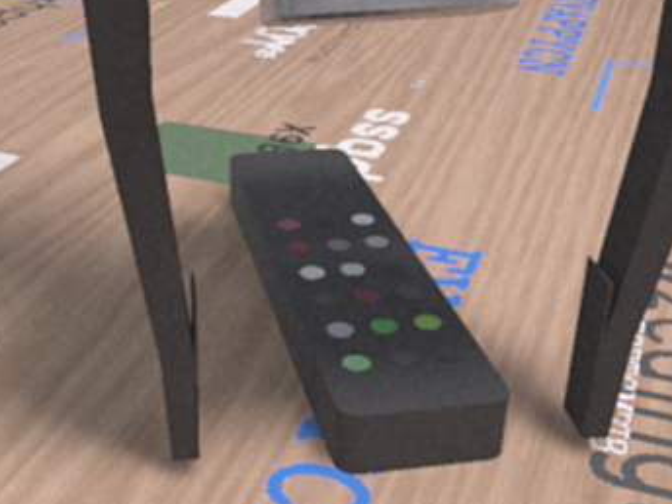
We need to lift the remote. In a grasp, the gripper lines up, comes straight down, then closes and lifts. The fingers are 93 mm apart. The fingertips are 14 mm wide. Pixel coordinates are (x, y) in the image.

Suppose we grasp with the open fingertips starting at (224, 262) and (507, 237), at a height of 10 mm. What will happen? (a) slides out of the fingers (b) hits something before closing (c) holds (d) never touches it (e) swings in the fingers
c
